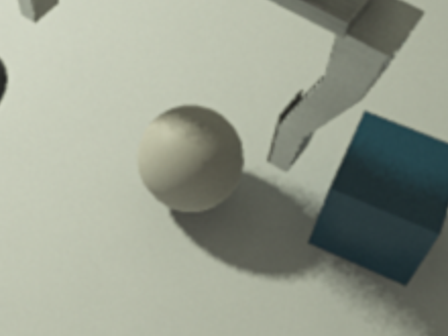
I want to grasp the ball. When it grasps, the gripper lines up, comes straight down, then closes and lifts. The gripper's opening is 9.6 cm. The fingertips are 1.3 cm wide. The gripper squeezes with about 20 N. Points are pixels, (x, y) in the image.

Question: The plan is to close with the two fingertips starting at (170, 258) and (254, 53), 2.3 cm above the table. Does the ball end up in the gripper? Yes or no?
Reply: Yes
